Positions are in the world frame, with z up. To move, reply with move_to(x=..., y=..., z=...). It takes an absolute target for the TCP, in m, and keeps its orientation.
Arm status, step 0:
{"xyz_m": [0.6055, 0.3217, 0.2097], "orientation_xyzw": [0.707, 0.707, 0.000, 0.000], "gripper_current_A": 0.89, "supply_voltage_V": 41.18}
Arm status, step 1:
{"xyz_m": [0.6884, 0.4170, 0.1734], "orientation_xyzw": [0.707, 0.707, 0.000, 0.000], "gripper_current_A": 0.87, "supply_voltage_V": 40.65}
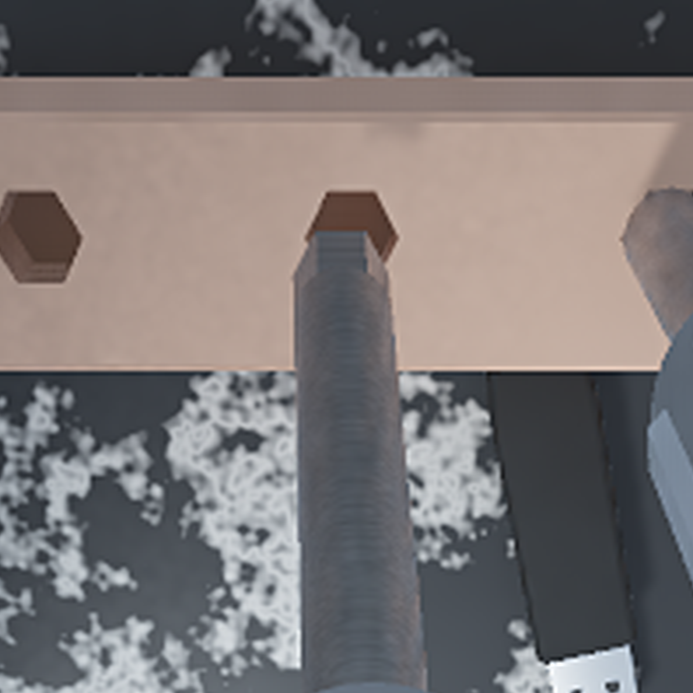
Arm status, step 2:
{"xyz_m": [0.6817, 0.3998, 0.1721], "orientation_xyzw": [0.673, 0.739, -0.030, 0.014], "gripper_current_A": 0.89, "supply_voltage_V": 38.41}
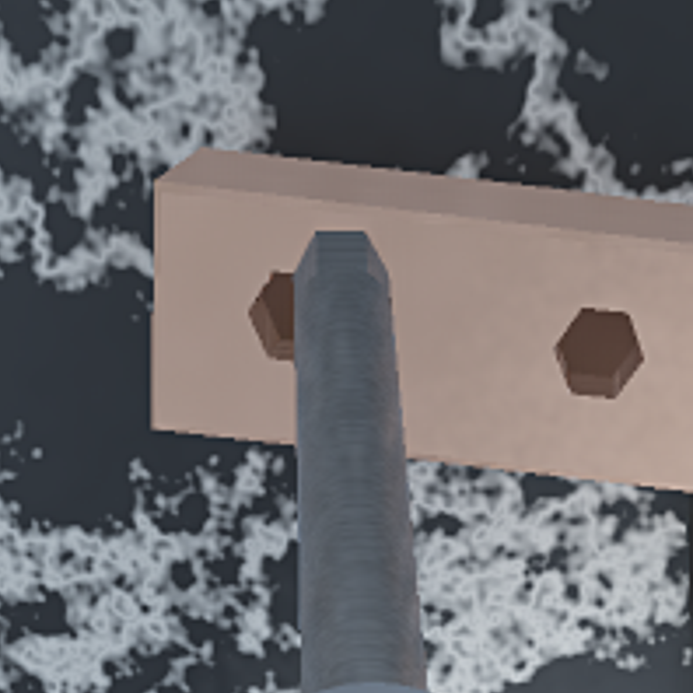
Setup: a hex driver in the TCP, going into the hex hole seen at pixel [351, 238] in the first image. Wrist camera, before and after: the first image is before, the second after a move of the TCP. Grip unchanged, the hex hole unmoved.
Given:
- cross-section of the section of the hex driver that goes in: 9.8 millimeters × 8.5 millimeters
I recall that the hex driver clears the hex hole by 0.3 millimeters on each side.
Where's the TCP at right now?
[0.6817, 0.3998, 0.1721]
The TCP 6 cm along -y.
move_to(x=0.6817, y=0.3398, z=0.1721)
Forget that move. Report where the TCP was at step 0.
[0.6055, 0.3217, 0.2097]
